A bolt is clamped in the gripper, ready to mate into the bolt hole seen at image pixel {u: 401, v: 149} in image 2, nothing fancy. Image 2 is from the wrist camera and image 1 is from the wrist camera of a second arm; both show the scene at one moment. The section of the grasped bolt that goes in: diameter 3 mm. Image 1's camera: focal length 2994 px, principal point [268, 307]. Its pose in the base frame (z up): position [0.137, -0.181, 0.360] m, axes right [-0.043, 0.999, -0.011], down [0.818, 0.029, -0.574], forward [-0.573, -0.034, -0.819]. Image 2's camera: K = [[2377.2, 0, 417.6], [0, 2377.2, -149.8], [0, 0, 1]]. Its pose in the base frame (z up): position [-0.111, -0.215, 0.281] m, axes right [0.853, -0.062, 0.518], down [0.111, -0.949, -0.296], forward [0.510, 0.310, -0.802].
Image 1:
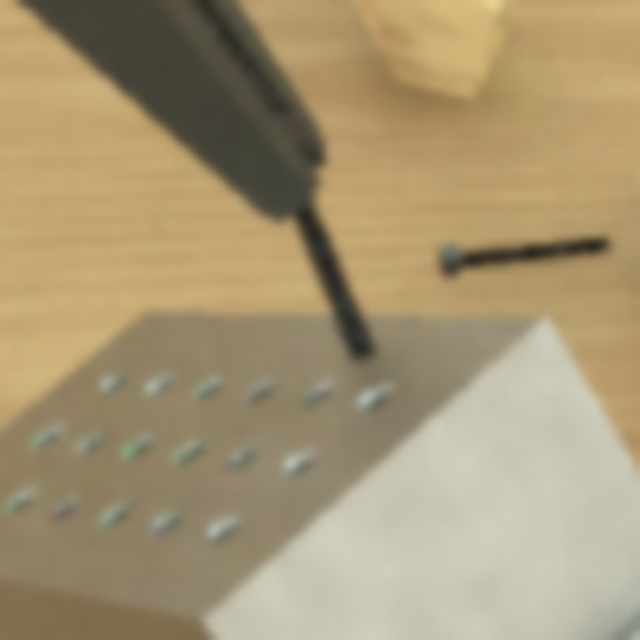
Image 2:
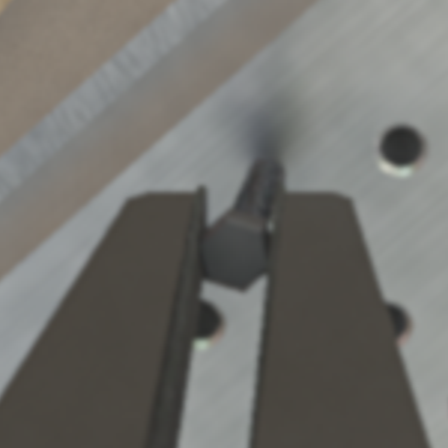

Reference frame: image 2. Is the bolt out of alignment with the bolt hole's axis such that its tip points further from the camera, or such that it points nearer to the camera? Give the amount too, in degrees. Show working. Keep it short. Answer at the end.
Tip at [267, 174]
20 mm back along its center line: [242, 237]
If it were straight, that would be at [249, 279]
The difference has a component of 40.1 px nearer to the camera
At about 13.6 px/mm, that's 40.1 / 13.6 = 2.9 mm
Its tail end leans asin(2.9 / 20) = 8° that way, so its tip points further from the camera
Answer: further, 8 deg

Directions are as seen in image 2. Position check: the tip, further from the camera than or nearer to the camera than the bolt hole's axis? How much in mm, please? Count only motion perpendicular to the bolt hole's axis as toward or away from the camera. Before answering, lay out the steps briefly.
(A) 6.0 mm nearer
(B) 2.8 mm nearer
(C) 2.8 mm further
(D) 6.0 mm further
Image 2: tip at [267, 174], bolt hole at [401, 149]
Image 1: tip at [364, 356], bolt hole at [375, 398]
Let g be the gap along the axis, d the offset away from image 2's camera, and s the offset to the right in image 2
s ≈ -10.0 mm
In image 2 it looks 2.1 mm out along the axis: 0.35 g + 0.93 d + 0.07 s = 2.1
In image 1 it looks 4.0 mm out along the axis: 0.94 g + 0.13 d - 0.31 s = 4.0
Solving: g = 0.6 mm, d = 2.8 mm
Answer: C

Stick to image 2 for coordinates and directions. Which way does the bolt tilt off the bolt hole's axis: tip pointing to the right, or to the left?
right

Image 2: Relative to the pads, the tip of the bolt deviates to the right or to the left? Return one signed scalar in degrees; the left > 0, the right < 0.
-1
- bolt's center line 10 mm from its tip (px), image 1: [326, 265]
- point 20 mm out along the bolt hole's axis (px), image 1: [266, 222]
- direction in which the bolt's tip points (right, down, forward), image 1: [0.37, 0.87, 0.31]
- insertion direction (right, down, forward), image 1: [0.51, 0.81, 0.30]
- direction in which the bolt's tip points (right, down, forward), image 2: [0.02, -0.08, 1.00]
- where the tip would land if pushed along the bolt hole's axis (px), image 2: [267, 171]
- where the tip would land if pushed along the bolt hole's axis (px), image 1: [366, 360]

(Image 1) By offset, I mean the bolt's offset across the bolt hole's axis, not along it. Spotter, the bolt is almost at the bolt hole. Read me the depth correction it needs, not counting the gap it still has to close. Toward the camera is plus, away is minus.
+10.4 mm

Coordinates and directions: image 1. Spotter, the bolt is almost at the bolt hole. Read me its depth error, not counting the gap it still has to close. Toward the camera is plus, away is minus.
-10.4 mm
